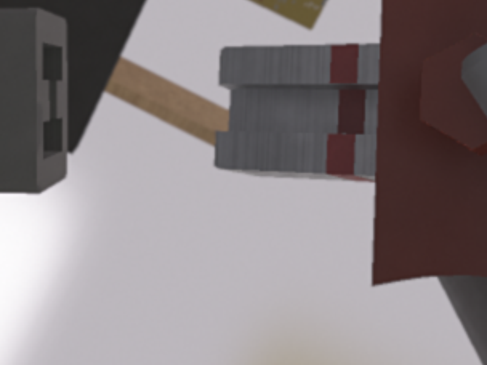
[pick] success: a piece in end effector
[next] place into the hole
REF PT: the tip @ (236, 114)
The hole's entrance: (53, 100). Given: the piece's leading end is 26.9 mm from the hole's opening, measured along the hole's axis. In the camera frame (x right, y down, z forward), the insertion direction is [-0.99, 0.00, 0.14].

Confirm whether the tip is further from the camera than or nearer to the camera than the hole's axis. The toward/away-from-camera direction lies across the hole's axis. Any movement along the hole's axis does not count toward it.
nearer
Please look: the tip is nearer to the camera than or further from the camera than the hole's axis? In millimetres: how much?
nearer, 7 mm
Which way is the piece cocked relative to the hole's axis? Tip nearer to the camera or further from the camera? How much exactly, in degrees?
further, 20°
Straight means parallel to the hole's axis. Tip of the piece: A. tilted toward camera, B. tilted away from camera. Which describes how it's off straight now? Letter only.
B
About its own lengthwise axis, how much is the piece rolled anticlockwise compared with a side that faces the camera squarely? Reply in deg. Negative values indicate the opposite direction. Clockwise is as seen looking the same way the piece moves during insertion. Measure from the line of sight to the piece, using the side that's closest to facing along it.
-6
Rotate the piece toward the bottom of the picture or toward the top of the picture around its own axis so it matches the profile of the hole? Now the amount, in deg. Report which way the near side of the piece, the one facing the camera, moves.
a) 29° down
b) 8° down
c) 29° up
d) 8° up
b
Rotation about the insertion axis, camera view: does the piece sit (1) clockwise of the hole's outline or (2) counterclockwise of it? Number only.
1
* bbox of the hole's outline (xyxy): [42, 42, 62, 158]
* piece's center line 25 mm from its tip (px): (426, 117)
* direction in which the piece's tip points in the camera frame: [-0.88, -0.01, 0.47]
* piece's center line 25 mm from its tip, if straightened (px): (424, 114)
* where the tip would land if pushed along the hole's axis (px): (45, 114)
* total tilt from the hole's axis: 20°
